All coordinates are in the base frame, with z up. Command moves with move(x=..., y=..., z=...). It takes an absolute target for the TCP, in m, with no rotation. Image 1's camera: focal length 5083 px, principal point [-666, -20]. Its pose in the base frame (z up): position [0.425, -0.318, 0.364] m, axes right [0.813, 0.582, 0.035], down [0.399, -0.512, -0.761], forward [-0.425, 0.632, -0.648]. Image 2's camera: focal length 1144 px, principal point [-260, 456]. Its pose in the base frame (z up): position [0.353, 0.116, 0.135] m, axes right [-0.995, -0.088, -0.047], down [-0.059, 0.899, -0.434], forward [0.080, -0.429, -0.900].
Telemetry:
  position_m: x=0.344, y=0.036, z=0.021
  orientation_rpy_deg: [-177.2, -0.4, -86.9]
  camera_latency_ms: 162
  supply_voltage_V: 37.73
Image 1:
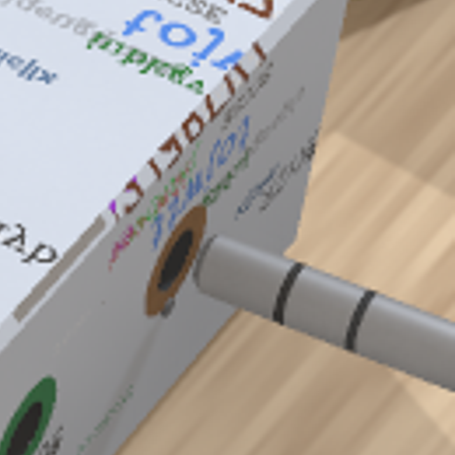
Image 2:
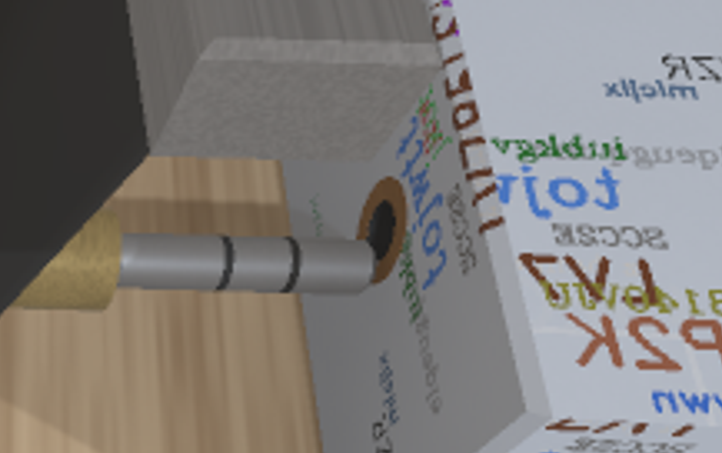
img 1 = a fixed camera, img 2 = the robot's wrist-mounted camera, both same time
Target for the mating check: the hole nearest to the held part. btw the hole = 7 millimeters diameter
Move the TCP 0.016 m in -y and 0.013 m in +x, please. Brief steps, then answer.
Now at x=0.344, y=0.036, z=0.021
Move by x=0.013, y=-0.016, z=0.000
x: 0.344 + 0.013 = 0.357
y: 0.036 - 0.016 = 0.020
z: 0.021 + 0.000 = 0.021
=> move(x=0.357, y=0.020, z=0.021)
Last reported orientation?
[-177.2, -0.4, -86.9]
